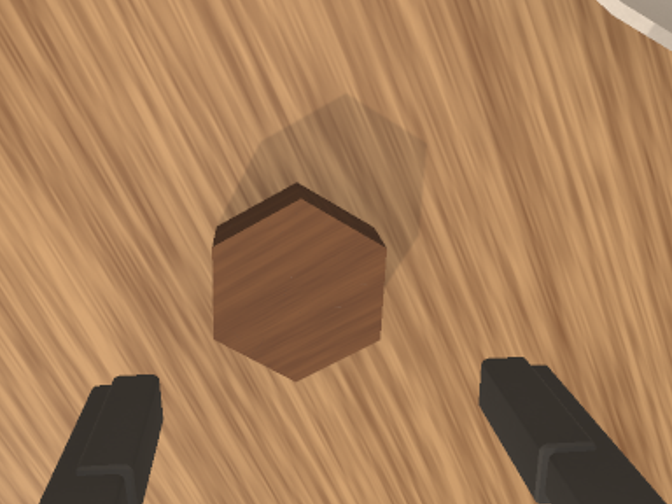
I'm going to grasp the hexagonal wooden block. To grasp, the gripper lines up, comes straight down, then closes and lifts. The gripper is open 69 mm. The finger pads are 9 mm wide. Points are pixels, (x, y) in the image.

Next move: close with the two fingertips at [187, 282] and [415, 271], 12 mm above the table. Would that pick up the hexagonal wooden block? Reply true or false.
true
